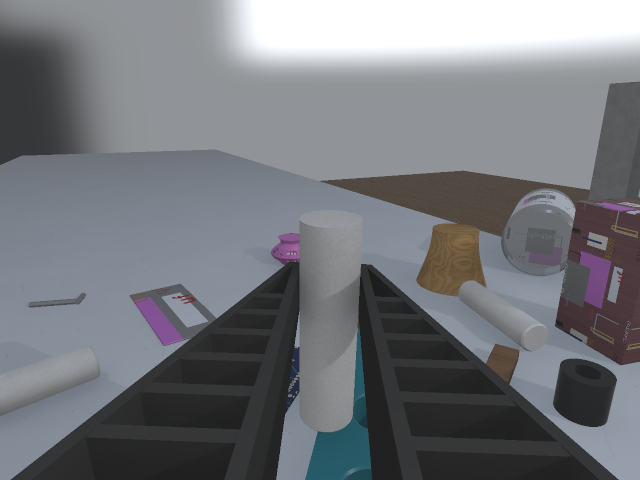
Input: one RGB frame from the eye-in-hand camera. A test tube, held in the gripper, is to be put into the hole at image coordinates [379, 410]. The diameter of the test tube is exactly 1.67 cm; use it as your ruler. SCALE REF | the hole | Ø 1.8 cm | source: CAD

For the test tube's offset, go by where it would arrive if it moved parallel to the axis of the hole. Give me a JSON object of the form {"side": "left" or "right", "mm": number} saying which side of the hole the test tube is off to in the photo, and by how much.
{"side": "left", "mm": 17.0}
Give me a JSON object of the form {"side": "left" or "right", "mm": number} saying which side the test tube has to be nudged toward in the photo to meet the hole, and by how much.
{"side": "right", "mm": 17.0}
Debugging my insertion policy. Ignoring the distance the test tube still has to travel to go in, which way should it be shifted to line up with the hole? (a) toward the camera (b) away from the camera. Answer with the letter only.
b
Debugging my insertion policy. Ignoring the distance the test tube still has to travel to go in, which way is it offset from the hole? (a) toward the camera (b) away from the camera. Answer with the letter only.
a
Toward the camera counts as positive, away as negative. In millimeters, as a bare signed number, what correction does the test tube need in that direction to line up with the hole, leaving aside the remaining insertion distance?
-6.8
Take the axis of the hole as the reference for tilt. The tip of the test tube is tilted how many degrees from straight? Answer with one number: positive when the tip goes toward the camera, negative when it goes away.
-3°
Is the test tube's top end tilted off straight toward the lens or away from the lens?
Toward the lens, 3 degrees.
